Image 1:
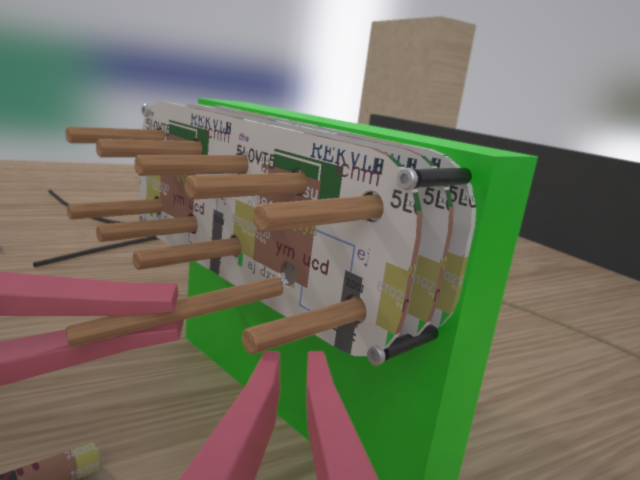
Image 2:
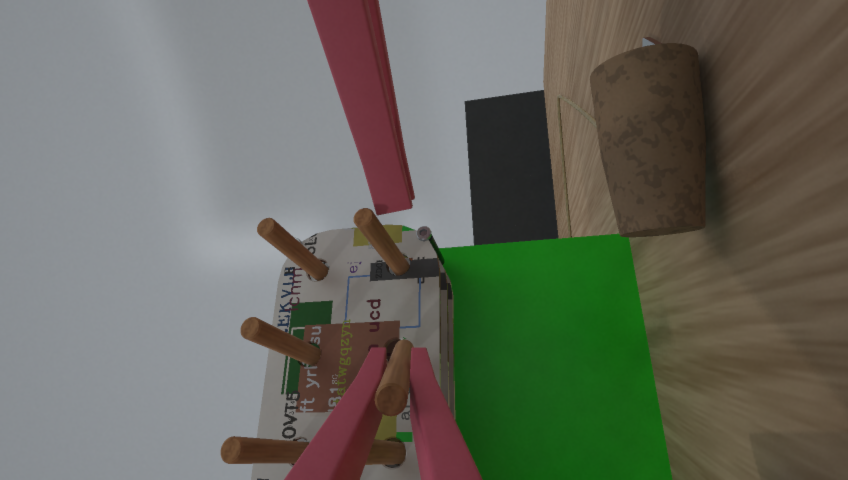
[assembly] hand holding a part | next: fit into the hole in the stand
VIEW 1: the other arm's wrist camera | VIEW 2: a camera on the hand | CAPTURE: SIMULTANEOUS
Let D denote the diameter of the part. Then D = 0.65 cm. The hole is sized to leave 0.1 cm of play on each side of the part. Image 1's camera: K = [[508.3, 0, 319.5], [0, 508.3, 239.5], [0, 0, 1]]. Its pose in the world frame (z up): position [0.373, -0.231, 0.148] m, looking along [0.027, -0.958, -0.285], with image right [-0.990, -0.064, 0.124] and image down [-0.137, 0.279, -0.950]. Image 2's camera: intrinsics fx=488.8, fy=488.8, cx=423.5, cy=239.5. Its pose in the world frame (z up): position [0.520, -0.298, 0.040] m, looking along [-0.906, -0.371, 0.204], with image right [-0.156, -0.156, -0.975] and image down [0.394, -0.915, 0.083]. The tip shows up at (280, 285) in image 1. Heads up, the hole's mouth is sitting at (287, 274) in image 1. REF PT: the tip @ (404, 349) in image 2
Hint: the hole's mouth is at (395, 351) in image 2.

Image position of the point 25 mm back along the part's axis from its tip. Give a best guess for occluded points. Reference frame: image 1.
(206, 303)
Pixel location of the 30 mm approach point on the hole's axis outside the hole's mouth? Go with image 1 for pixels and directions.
(210, 289)
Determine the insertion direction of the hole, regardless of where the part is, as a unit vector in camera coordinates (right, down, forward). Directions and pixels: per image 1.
[0.72, -0.11, 0.68]
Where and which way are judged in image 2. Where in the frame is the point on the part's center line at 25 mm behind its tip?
(400, 362)
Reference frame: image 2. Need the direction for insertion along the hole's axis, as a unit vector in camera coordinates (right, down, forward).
[0.22, 0.40, 0.89]
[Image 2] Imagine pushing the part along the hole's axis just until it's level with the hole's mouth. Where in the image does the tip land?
(406, 350)
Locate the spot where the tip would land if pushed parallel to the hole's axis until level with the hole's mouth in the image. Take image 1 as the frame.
(285, 284)
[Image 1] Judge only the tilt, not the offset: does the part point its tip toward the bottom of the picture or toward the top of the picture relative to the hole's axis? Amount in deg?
1° up
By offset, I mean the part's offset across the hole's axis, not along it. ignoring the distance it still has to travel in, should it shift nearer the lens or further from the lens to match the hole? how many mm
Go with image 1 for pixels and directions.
nearer the lens, 1.7 mm
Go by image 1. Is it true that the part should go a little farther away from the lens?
No
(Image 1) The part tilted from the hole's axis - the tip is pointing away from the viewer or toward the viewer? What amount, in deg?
24° toward
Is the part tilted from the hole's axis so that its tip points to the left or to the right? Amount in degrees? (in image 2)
12° left
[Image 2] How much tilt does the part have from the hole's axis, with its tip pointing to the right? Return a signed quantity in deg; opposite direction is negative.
-12
